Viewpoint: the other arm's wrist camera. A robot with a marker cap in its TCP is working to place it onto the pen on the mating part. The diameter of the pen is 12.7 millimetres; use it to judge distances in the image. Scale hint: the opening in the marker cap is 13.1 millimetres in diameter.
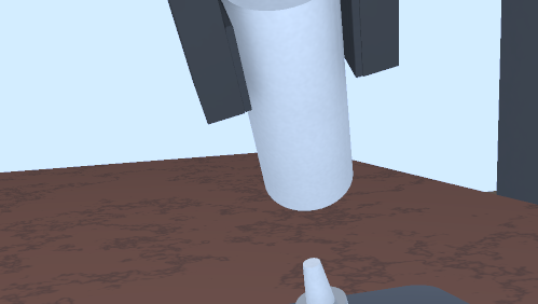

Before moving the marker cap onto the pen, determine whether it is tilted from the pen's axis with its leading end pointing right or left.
Left
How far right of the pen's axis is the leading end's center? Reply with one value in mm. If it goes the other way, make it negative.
+3
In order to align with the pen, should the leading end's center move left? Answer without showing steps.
Yes
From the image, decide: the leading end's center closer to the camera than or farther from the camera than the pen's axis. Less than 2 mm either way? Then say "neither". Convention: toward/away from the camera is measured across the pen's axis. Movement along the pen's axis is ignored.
Closer
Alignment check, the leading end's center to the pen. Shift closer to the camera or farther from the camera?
Farther
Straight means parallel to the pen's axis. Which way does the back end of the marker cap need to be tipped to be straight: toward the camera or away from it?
The back end needs to be tipped away from the camera.
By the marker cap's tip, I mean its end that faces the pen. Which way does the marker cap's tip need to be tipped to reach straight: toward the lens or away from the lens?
Toward the lens, by 24°.
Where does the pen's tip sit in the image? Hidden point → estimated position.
[311, 262]
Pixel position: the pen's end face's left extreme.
[302, 264]
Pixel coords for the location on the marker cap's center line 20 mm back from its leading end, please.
[296, 96]
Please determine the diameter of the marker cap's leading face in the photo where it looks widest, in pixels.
89
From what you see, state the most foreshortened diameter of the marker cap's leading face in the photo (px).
67
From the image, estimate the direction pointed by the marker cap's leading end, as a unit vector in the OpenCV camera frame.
[0.10, 0.56, 0.82]
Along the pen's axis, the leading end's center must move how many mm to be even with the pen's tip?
22 mm
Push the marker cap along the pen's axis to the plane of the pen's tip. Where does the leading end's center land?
[330, 273]
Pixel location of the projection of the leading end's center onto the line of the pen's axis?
[289, 169]
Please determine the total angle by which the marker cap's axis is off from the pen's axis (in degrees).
24
